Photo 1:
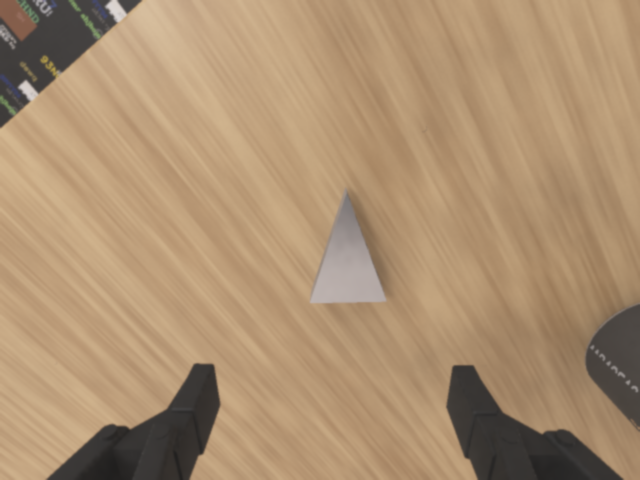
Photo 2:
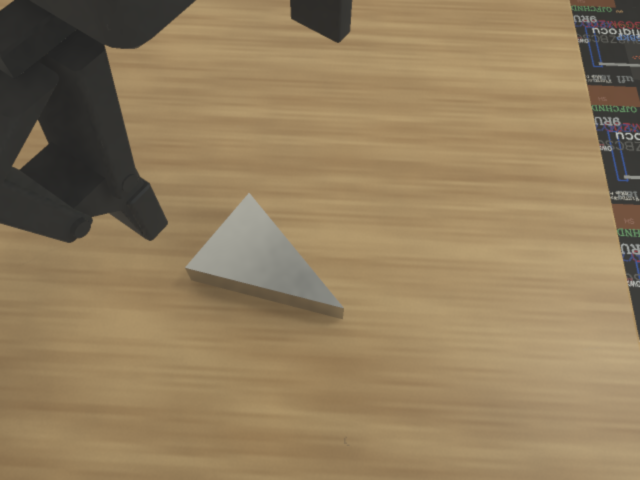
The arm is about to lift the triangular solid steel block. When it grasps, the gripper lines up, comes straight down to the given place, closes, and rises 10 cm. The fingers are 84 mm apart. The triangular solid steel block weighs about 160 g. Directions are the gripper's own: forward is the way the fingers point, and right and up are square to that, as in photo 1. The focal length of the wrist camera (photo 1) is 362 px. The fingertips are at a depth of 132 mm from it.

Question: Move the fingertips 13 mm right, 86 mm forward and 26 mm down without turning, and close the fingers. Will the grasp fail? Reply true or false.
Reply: true

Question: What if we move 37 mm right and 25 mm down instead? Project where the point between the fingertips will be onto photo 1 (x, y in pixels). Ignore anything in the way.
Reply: [427, 436]

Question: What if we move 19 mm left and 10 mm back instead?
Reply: [276, 408]

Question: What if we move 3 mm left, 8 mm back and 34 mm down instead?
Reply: [324, 469]

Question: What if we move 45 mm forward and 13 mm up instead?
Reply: [332, 290]

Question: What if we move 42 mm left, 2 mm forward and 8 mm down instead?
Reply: [221, 398]

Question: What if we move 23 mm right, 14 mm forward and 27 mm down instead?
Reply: [385, 410]

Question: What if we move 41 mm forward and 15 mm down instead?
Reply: [332, 345]
